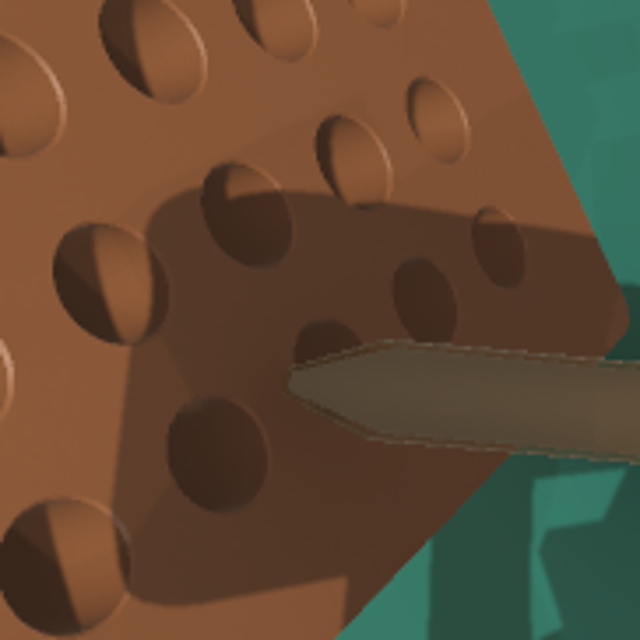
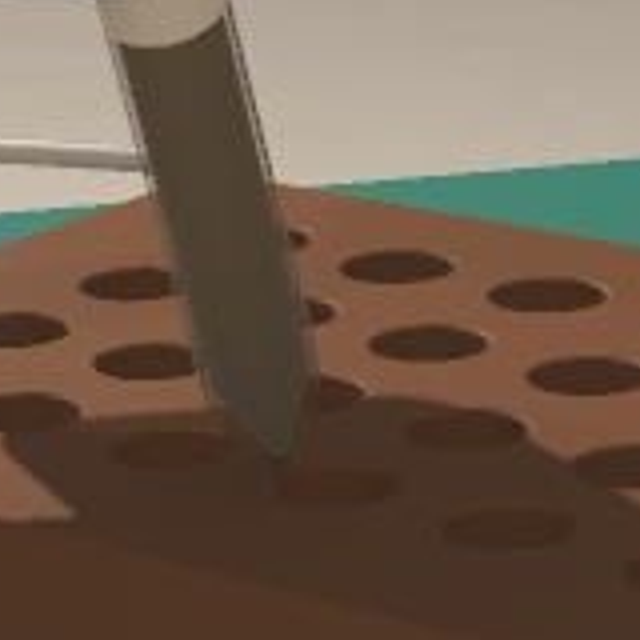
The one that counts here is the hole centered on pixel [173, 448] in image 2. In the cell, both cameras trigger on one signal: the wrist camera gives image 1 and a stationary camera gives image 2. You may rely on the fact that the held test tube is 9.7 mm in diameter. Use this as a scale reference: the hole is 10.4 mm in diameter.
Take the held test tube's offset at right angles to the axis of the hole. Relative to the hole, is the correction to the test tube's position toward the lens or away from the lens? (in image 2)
Away from the lens
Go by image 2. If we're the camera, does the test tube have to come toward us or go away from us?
away from us
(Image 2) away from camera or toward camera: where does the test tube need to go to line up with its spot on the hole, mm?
away from camera, 4.8 mm
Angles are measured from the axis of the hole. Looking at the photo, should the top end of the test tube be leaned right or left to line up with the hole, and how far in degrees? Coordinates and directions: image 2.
Right, 9°
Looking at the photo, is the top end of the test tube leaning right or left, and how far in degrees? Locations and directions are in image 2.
Left, 9°
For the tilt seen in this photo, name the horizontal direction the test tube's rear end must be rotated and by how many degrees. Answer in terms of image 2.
Right, 9°
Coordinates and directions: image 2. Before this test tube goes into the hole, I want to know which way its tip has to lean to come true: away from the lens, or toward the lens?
Toward the lens
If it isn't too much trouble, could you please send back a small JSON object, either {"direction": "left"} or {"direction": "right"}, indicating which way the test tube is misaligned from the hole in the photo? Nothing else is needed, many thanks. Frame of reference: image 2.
{"direction": "right"}
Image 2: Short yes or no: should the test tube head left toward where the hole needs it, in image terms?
Yes
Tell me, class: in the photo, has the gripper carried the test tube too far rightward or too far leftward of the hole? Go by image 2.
It has carried it too far rightward.
